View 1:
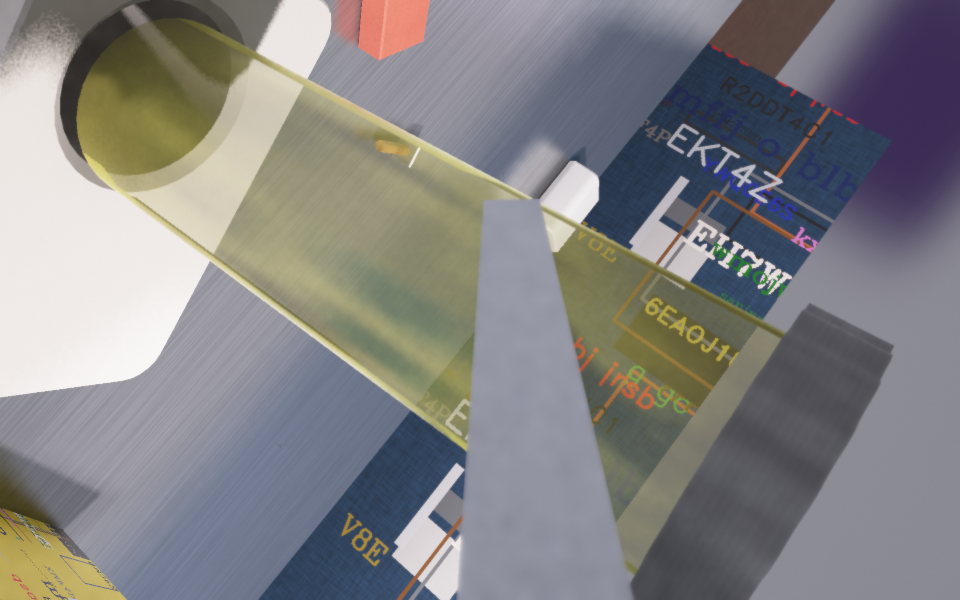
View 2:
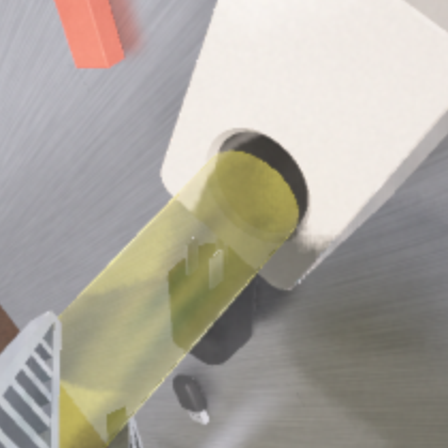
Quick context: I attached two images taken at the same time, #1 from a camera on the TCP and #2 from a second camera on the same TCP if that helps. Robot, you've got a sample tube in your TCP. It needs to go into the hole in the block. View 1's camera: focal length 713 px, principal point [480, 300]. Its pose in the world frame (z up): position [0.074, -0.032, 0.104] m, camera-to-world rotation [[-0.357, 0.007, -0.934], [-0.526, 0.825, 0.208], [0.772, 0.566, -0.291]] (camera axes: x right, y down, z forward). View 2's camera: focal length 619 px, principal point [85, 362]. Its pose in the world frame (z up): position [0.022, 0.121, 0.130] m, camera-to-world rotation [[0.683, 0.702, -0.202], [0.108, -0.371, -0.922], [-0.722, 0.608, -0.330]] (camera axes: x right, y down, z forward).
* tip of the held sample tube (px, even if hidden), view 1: [166, 111]
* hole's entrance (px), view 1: [161, 98]
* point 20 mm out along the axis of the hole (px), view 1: [248, 163]
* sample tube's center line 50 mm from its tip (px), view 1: [404, 260]
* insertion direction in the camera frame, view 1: [-0.77, -0.57, 0.29]
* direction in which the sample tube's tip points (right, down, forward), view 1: [-0.78, -0.48, 0.40]
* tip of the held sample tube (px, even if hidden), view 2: [251, 195]
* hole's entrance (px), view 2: [254, 188]
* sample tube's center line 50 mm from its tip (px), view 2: [130, 327]
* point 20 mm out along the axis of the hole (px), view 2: [205, 228]
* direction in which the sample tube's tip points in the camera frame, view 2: [0.65, -0.71, 0.26]
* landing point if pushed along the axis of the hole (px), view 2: [259, 189]
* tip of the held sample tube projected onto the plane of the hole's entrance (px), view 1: [154, 101]
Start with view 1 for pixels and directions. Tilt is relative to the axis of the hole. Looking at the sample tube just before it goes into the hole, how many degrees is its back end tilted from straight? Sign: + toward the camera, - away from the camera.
+7°
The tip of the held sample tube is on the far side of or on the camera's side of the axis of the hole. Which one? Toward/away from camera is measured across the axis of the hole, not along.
camera's side
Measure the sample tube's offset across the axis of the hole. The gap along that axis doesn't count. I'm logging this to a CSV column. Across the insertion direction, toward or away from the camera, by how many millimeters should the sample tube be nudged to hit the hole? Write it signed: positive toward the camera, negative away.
-1
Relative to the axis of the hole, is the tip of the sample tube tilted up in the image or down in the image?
down
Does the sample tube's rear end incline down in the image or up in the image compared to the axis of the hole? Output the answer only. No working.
up
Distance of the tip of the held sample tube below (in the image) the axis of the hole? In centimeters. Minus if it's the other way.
0.1
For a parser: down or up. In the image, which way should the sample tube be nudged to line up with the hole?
up
